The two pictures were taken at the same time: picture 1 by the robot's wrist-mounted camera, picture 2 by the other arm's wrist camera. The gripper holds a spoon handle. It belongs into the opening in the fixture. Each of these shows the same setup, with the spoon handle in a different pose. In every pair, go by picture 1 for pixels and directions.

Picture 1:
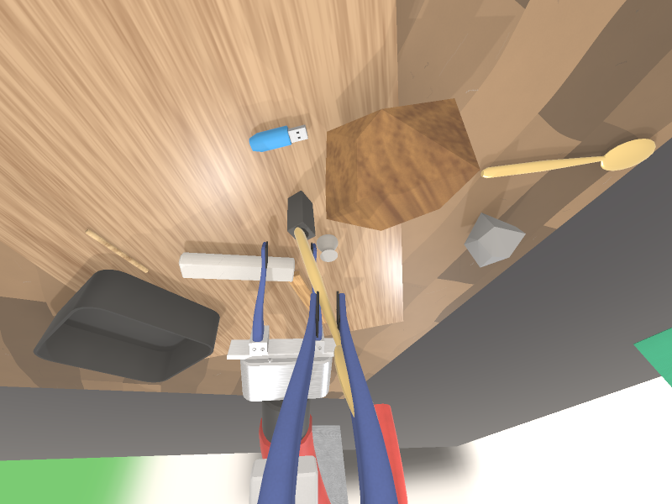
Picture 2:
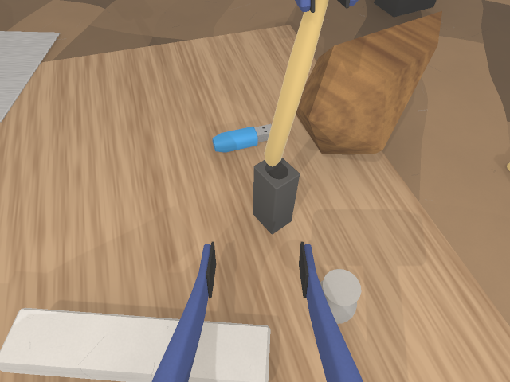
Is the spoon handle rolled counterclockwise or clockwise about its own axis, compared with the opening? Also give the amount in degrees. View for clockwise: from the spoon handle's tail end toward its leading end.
Clockwise, 2.5 degrees

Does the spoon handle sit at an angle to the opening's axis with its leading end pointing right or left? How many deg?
Left, 10.5 degrees

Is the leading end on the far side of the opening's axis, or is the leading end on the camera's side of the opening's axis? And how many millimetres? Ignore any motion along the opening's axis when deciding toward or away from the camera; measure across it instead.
Camera's side, 4 mm

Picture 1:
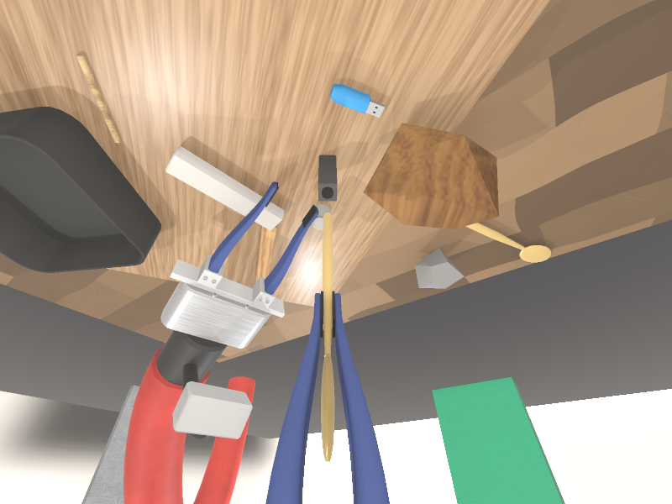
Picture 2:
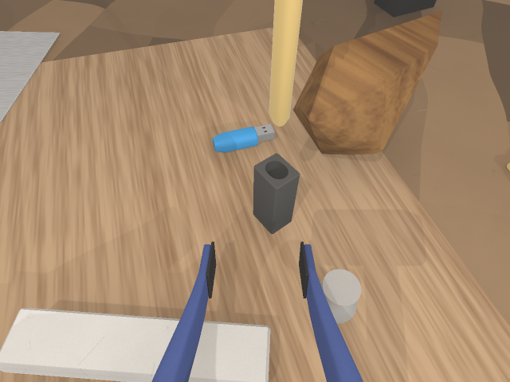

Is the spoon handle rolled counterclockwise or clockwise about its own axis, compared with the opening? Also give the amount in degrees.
Counterclockwise, 0.3 degrees

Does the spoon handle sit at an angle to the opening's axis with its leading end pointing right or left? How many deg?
Right, 0.1 degrees

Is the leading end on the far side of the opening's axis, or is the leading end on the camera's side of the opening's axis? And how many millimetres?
Camera's side, 2 mm

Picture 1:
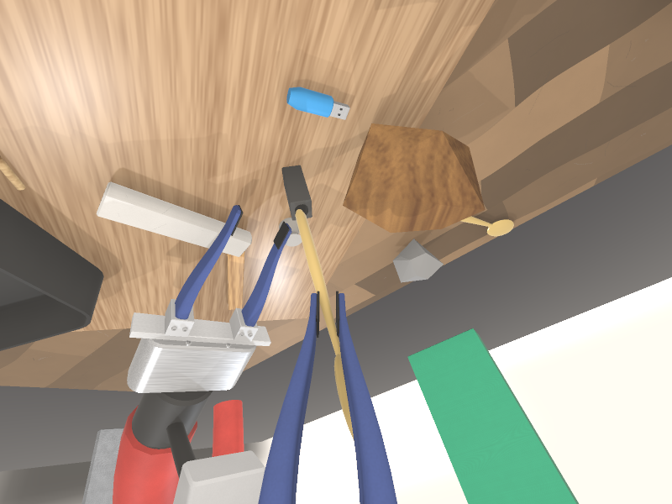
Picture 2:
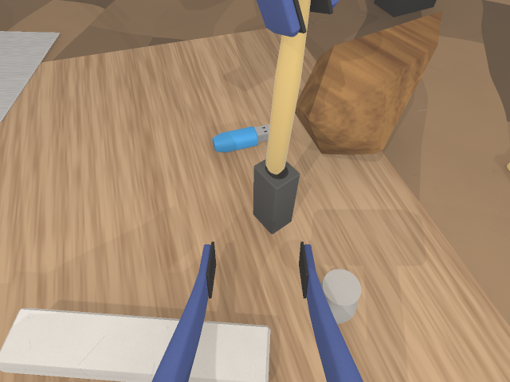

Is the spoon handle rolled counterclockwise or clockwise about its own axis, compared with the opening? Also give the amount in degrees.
Counterclockwise, 23.9 degrees

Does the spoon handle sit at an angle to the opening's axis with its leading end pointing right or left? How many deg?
Left, 0.6 degrees

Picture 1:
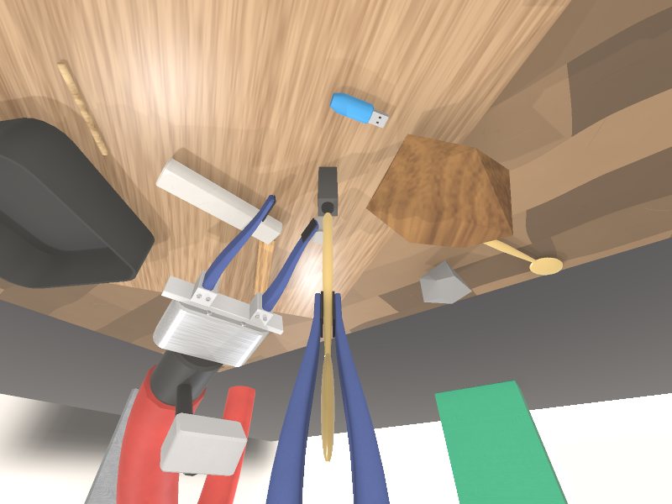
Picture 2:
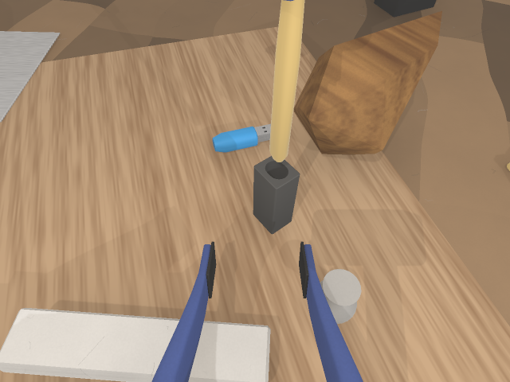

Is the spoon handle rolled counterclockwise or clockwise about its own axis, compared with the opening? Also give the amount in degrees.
0.0 degrees

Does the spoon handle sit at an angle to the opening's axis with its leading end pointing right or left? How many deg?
0.0 degrees

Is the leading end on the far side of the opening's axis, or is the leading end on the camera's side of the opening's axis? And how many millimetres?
0 mm
